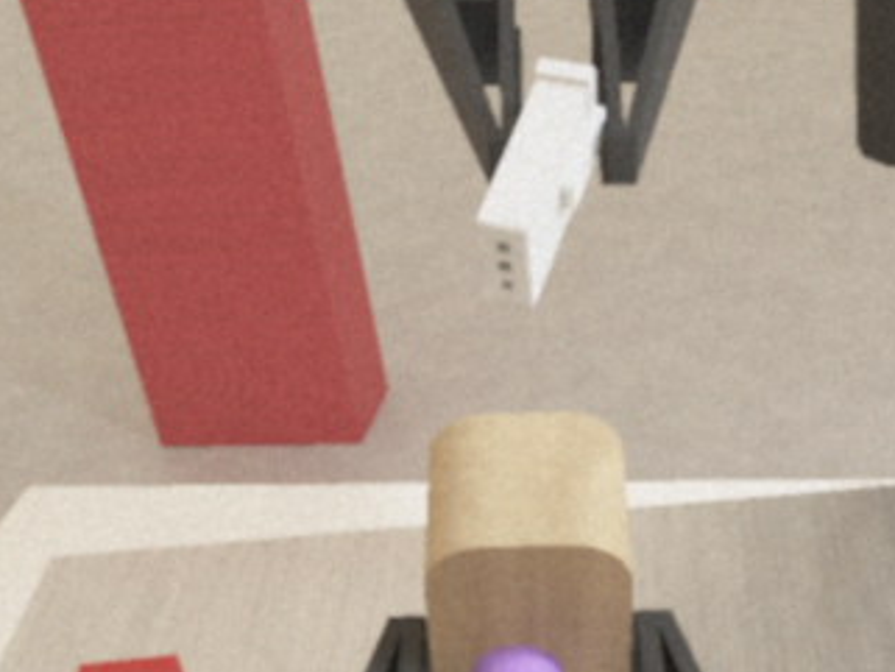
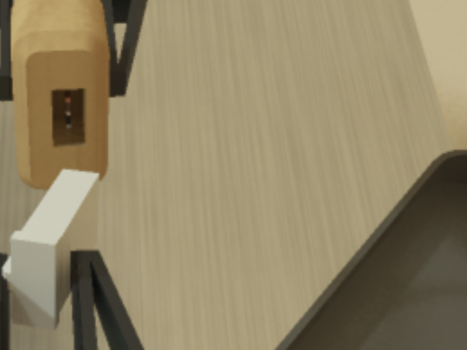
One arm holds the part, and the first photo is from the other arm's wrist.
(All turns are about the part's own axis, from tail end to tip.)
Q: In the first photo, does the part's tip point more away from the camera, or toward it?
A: toward

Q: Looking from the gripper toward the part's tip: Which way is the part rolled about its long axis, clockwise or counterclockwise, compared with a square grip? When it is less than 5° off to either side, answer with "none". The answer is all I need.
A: none
